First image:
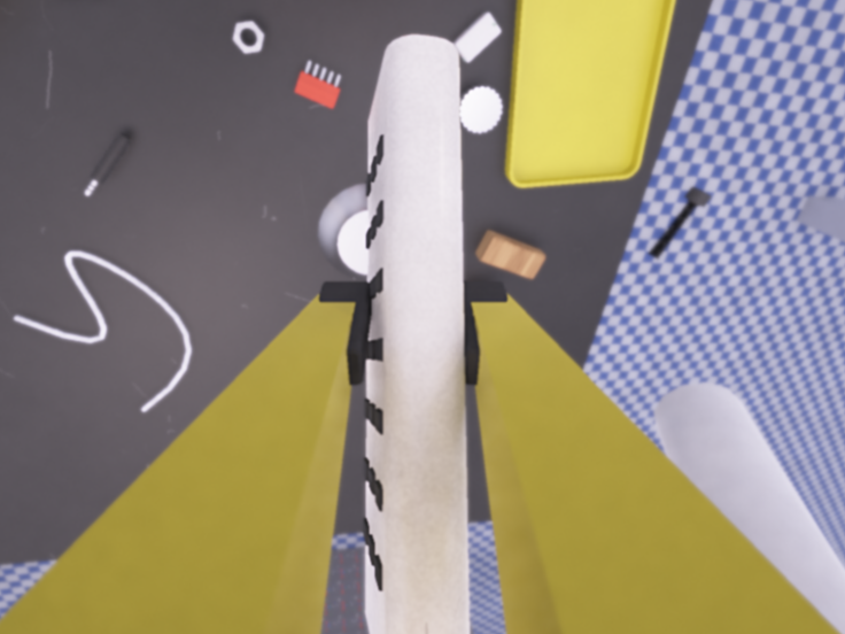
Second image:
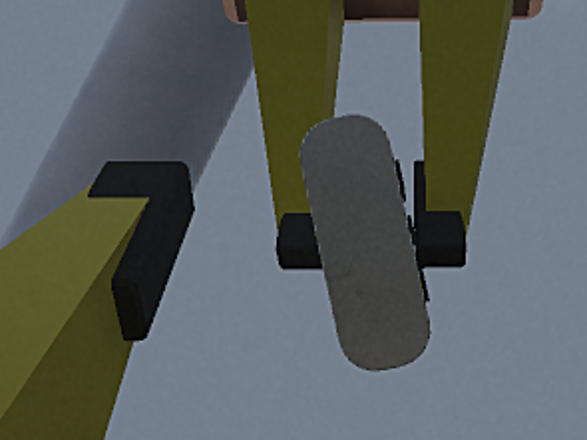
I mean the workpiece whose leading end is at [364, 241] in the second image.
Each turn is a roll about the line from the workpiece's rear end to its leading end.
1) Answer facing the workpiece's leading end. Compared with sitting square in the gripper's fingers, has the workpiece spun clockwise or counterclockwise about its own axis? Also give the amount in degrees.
Counterclockwise, 12°
